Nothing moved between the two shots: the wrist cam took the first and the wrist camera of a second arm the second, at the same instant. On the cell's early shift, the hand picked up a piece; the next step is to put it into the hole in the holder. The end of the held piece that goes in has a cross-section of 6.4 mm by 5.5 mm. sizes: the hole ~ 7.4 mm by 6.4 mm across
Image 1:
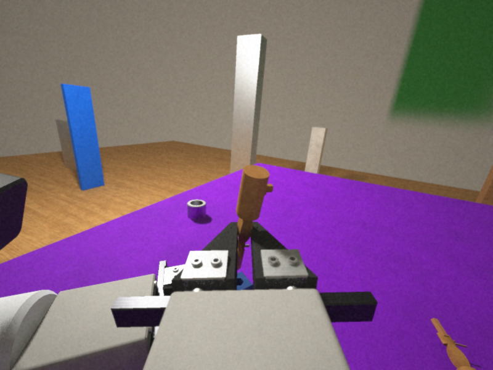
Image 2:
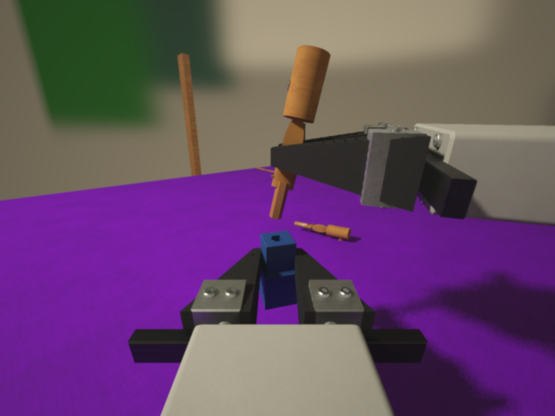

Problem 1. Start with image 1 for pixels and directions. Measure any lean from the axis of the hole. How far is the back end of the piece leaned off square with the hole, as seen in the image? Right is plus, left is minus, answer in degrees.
9°

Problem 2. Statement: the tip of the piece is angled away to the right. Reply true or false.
false

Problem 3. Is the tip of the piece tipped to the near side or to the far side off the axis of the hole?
far side

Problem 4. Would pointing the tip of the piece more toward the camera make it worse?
No
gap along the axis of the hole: 12 mm
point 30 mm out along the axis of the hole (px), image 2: [278, 183]
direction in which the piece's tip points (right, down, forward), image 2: [-0.22, 0.93, 0.28]
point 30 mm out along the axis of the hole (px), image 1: [237, 246]
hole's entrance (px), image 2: [277, 238]

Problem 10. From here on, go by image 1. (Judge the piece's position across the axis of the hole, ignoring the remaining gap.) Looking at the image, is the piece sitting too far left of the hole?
Yes

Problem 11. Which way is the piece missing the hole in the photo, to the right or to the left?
It's missing it to the left.
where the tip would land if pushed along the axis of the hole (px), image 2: [275, 238]
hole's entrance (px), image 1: [238, 281]
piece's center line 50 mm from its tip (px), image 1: [248, 210]

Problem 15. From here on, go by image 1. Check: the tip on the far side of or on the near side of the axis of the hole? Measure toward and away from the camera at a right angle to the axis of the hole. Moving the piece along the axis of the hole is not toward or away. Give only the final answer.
far side
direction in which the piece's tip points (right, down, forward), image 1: [-0.16, 0.84, 0.52]
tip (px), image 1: [236, 266]
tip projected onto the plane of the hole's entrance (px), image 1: [236, 280]

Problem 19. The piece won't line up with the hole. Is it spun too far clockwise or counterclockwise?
It's spun 19° too far clockwise.
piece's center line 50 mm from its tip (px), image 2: [299, 114]
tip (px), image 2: [275, 217]
